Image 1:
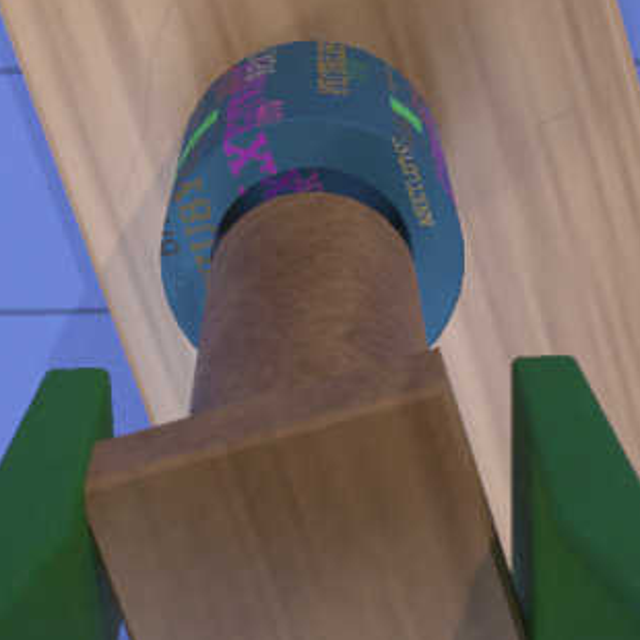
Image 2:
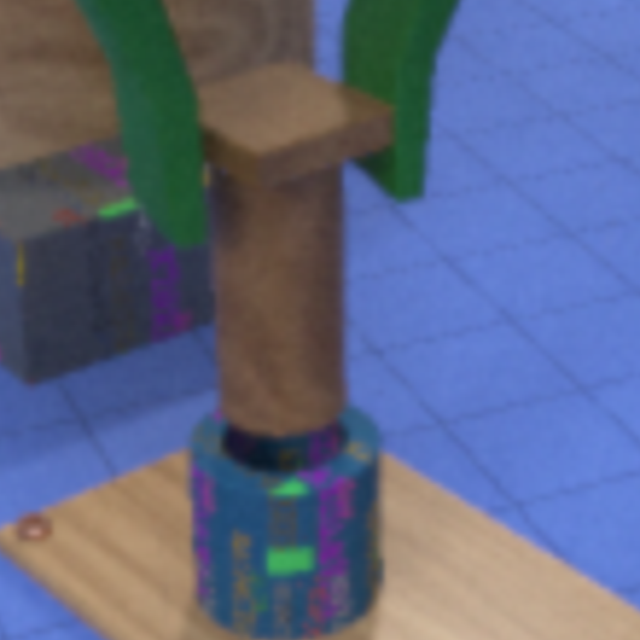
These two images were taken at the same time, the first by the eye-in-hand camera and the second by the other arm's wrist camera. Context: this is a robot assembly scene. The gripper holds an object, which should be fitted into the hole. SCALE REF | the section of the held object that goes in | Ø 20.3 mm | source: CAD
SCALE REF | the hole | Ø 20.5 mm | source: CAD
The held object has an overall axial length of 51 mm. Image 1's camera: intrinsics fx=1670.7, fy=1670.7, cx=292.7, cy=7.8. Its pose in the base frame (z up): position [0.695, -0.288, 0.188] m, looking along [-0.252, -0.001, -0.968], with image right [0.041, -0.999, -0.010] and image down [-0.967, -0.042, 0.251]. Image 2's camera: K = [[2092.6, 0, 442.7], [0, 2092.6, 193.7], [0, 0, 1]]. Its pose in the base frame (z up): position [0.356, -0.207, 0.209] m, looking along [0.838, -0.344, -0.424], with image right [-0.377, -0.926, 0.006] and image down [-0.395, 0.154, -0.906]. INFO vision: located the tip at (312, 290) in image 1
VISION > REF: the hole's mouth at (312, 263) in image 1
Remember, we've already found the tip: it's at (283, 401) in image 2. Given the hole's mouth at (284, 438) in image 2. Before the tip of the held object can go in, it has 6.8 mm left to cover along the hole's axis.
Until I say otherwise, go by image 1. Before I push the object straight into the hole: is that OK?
Yes. It's lined up and straight, so push it straight in.

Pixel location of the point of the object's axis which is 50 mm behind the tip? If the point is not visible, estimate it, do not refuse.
(313, 598)

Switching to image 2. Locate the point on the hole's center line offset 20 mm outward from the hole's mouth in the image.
(281, 327)

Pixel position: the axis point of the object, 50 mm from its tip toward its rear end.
(274, 107)

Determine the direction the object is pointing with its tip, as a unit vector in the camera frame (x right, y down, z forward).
[-0.01, 0.91, 0.42]

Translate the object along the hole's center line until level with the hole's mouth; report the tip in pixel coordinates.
(284, 438)

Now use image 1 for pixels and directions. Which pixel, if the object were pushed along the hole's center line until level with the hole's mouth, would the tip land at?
(312, 262)

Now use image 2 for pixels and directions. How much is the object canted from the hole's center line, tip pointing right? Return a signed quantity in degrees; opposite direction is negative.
0
